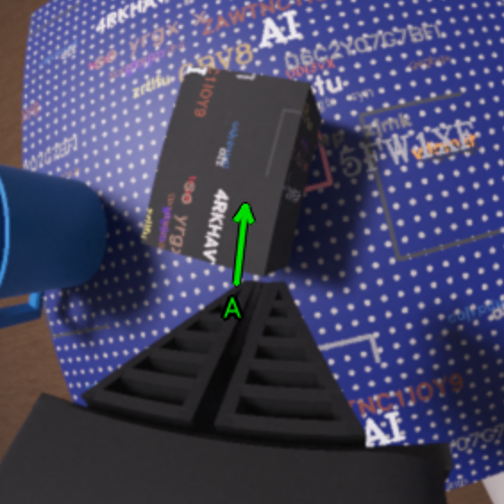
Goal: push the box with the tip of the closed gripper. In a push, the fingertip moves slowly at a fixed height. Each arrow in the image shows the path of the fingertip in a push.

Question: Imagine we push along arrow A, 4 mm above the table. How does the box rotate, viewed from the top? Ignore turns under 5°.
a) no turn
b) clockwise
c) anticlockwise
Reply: a
